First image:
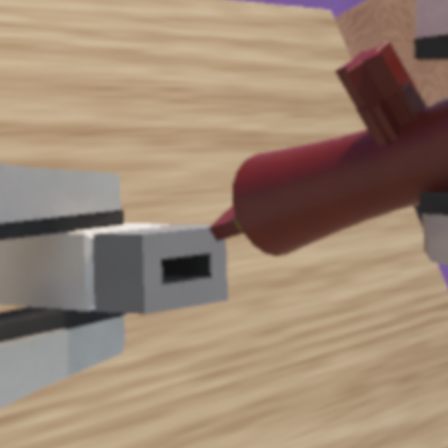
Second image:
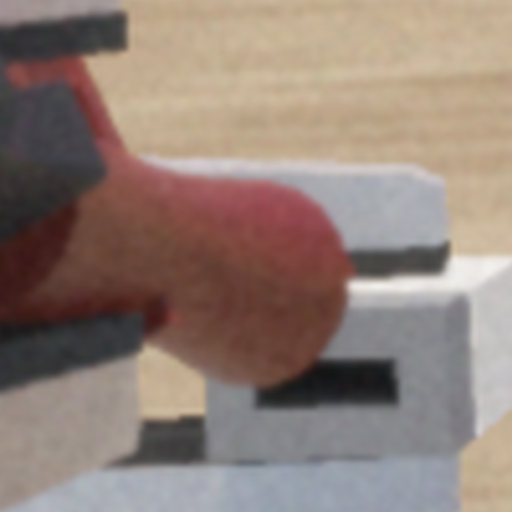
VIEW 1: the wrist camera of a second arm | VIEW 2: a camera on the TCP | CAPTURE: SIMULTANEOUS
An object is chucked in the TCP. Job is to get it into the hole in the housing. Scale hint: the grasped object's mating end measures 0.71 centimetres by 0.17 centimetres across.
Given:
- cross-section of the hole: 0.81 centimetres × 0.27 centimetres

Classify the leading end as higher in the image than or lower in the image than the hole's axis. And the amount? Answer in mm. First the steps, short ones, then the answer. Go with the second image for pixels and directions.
Leading end at (295, 295), hole at (325, 383)
Gap along the axis ≈ 6.1 mm
Pushed straight in, it lands at (320, 282)
Its miss has a component of 101.0 px toward the top of the picture
Scale that way ≈ 18.39 px/mm
Offset = 101.0 / 18.39 = 5.5 mm
Answer: higher, 5.5 mm
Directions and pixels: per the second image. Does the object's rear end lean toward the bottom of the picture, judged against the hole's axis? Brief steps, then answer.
Leading end at (295, 295)
30 mm back along its center line: (62, 226)
If it were straight, that would be at (141, 376)
The difference has a component of 144.0 px toward the top of the picture
At about 22.12 px/mm, that's 144.0 / 22.12 = 6.5 mm
Its rear end leans asin(6.5 / 30) = 13° that way, so its leading end points toward the bottom of the picture
Answer: no
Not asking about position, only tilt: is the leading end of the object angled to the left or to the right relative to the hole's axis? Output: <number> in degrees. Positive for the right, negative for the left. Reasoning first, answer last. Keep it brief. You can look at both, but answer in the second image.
Leading end at (295, 295)
30 mm back along its center line: (62, 226)
If it were straight, that would be at (141, 376)
The difference has a component of 84.6 px to the left
At about 21.21 px/mm, that's 84.6 / 21.21 = 4.0 mm
Its rear end leans asin(4.0 / 30) = 8° that way, so its leading end points to the right
Answer: +8
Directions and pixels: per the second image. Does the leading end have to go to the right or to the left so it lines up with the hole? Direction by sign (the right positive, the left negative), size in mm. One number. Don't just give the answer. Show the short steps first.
Leading end at (295, 295), hole at (325, 383)
Gap along the axis ≈ 6.1 mm
Pushed straight in, it lands at (320, 282)
Its miss has a component of 4.2 px to the left
Scale that way ≈ 17.93 px/mm
Offset = 4.2 / 17.93 = 0.2 mm
Answer: +0.2
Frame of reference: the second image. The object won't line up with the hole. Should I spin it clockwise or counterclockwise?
Spin it 28° clockwise.
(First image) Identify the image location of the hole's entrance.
(186, 268)
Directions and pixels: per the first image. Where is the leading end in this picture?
(230, 217)
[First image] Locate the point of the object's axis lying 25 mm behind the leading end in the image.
(413, 160)
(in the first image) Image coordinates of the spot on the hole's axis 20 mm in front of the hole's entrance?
(342, 274)
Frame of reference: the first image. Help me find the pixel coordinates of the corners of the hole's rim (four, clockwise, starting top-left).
(161, 258), (210, 252), (211, 277), (161, 284)
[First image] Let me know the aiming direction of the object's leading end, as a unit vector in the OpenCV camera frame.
[-0.66, 0.26, 0.71]
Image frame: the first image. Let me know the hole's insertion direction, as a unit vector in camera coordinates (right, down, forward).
[-0.77, 0.03, 0.64]
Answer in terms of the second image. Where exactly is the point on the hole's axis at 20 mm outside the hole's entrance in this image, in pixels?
(234, 441)
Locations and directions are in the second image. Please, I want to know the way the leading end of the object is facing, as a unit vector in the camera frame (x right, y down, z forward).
[0.39, 0.23, 0.89]
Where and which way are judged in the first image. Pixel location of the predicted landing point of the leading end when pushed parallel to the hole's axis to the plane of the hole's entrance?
(185, 216)
